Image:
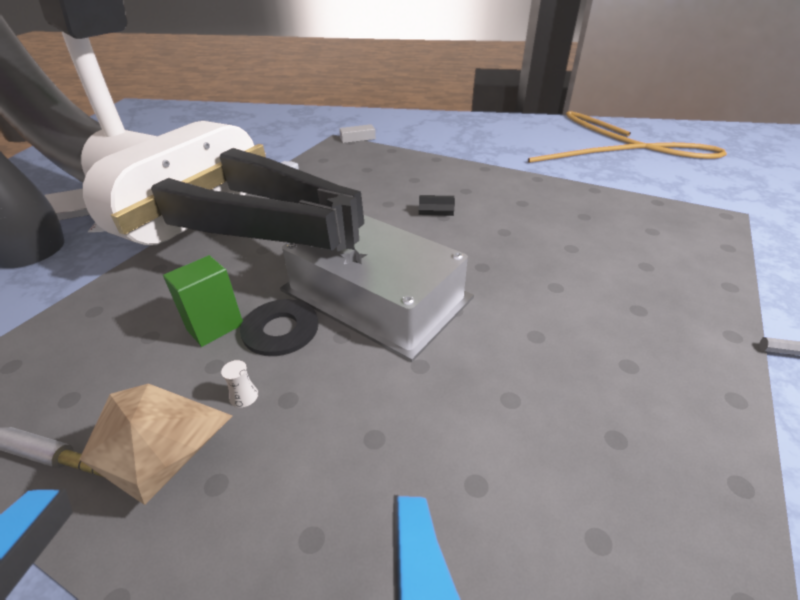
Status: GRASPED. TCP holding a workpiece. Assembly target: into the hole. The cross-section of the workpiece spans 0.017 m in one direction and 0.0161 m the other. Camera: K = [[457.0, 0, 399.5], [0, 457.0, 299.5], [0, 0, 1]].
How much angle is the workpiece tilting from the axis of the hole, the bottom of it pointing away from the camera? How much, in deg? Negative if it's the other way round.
0.0
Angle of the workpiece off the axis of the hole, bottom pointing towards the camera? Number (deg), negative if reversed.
0.0
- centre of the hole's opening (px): (353, 257)
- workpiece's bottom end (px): (346, 244)
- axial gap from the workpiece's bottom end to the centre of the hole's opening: 7 mm
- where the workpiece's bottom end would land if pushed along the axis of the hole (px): (347, 254)
